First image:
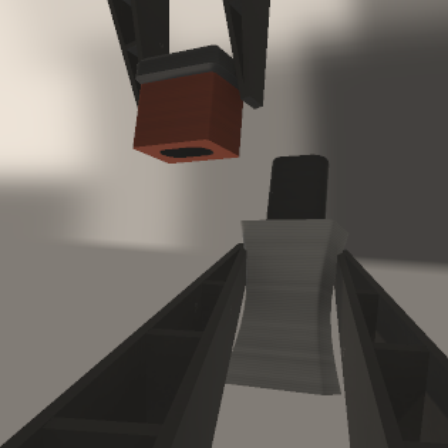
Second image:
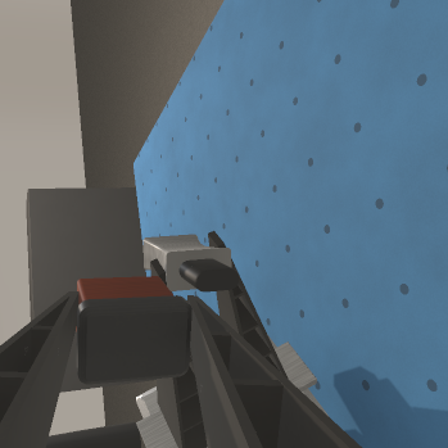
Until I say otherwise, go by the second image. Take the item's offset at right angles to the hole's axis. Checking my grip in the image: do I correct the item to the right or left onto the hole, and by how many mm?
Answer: Left, 29.2 mm
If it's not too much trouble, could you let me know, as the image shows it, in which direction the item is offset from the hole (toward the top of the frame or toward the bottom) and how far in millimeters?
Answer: Toward the top of the frame, 3.3 mm
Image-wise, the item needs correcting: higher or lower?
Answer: Lower
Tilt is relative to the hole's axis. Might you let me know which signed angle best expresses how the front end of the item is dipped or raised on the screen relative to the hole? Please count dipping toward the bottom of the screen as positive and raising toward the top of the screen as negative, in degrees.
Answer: -6°
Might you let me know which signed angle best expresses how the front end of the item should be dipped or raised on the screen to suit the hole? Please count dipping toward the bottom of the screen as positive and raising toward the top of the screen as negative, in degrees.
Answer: +6°
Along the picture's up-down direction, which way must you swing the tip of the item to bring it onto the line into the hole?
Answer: Downward
